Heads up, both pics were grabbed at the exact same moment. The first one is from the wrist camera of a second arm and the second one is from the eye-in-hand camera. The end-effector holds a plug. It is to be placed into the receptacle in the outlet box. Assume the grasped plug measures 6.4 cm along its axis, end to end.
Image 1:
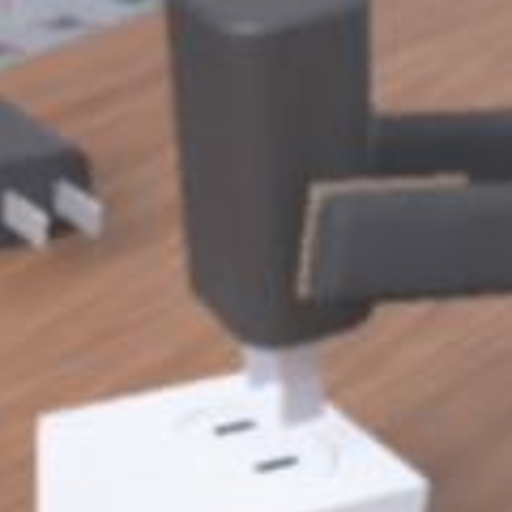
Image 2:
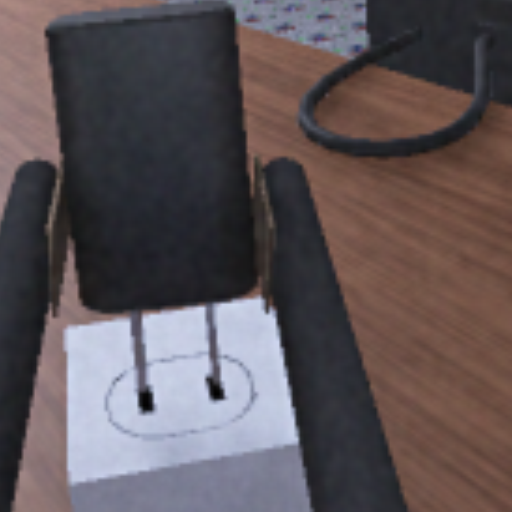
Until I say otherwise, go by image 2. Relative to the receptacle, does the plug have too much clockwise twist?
Yes.
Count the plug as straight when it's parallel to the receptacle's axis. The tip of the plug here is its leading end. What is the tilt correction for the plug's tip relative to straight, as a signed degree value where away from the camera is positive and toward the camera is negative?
+9°
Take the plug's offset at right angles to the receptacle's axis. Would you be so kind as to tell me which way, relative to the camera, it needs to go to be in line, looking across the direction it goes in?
Away from the camera
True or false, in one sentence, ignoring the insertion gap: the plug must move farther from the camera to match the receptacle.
True, it must move farther from the camera.
